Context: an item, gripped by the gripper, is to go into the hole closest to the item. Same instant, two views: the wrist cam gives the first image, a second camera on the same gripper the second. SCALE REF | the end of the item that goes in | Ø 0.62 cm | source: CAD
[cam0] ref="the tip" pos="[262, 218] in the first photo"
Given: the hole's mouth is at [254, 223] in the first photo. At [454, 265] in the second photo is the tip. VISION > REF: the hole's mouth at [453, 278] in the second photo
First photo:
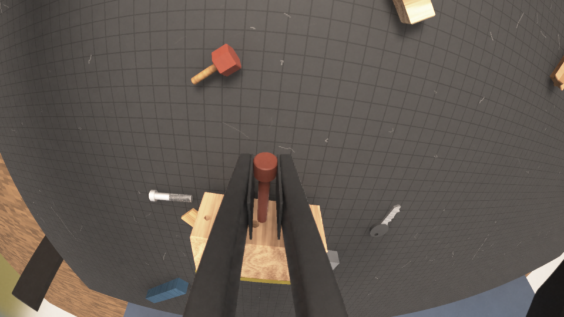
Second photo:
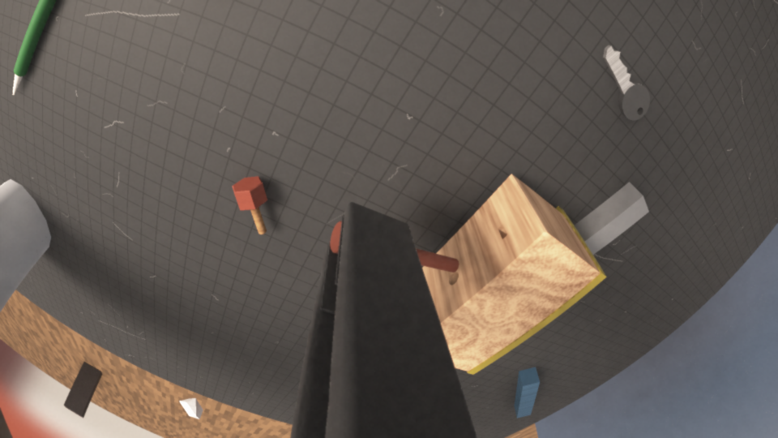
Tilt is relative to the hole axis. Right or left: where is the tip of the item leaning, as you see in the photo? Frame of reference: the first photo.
right
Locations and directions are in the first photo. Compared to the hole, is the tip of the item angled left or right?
Right.
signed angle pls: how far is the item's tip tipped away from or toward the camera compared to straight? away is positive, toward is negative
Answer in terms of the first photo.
+13°
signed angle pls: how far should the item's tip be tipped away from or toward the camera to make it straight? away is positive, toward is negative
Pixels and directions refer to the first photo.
-13°
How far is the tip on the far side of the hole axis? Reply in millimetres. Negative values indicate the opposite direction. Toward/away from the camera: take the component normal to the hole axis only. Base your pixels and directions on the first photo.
3
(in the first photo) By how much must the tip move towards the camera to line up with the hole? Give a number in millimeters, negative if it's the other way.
3
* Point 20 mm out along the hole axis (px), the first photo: [257, 202]
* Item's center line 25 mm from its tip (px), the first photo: [263, 197]
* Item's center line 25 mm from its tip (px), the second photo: [407, 254]
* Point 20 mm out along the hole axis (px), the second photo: [417, 260]
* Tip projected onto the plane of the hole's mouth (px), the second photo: [459, 268]
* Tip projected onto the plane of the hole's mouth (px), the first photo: [261, 221]
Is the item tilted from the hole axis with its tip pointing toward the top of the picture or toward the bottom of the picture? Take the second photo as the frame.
Up
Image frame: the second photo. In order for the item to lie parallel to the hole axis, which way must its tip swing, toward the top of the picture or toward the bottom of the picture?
Down
